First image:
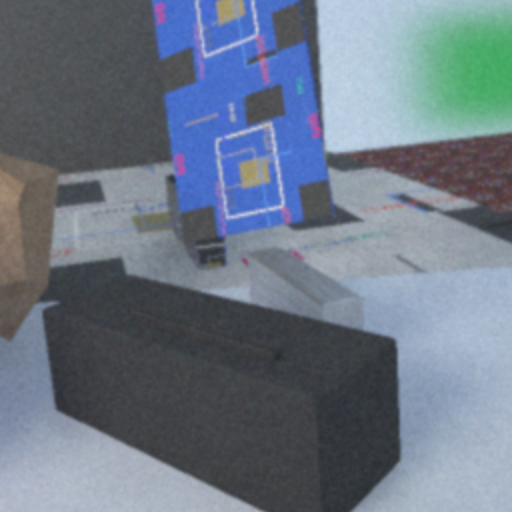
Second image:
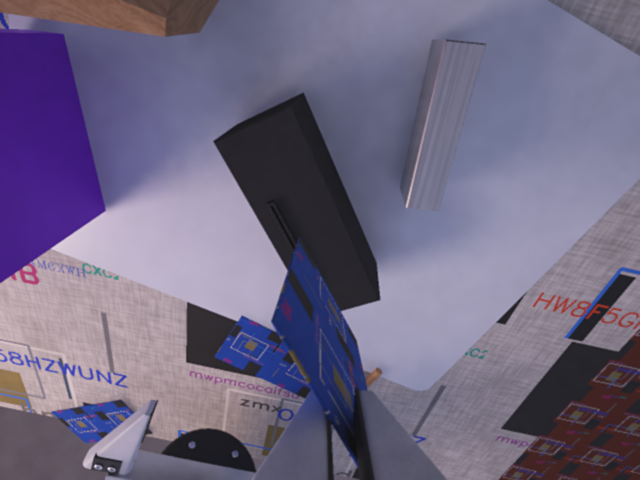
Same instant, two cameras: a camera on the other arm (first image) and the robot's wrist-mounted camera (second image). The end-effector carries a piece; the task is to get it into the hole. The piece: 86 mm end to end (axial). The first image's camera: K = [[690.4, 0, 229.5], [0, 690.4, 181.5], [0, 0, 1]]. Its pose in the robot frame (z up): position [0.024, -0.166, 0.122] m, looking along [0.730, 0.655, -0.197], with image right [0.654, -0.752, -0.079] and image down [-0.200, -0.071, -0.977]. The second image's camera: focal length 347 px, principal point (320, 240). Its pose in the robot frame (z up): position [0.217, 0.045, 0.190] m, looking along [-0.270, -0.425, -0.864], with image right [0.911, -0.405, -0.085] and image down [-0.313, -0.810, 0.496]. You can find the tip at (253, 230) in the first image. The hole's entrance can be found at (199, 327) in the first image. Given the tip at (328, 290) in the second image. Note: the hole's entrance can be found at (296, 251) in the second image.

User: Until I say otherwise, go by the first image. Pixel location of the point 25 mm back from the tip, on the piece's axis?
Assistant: (241, 146)

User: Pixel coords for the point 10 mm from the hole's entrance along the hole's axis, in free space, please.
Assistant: (196, 295)

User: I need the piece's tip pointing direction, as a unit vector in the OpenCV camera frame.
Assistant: [0.14, 0.98, -0.14]

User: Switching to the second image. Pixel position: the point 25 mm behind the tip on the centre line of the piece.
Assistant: (329, 312)

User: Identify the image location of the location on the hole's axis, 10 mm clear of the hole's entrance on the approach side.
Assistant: (293, 261)

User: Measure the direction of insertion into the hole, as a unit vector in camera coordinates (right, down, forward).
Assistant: [0.09, -0.50, 0.86]

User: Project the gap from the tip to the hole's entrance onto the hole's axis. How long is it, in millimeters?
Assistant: 26.6 mm

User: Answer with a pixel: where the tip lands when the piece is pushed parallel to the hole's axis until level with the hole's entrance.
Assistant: (331, 258)

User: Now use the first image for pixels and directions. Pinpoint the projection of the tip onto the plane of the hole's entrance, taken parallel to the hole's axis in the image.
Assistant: (260, 316)

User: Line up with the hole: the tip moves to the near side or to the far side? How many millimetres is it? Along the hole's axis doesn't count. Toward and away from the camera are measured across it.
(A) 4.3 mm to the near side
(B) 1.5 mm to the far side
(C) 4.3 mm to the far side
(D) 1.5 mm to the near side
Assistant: A

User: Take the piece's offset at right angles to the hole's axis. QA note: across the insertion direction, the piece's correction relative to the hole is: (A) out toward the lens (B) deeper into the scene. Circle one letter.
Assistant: A

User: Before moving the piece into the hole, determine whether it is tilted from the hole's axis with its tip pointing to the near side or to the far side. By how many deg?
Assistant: 19 degrees to the near side

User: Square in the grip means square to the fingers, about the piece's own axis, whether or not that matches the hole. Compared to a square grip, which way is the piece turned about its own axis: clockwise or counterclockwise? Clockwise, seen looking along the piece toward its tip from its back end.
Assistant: counterclockwise

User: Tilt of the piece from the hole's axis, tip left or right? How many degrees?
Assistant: 3 degrees right

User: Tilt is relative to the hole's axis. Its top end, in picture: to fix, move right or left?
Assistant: right

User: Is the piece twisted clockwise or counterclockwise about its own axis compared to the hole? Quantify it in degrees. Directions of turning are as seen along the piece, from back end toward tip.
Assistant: 5 degrees counterclockwise

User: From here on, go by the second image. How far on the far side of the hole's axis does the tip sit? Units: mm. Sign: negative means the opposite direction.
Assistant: +0.1
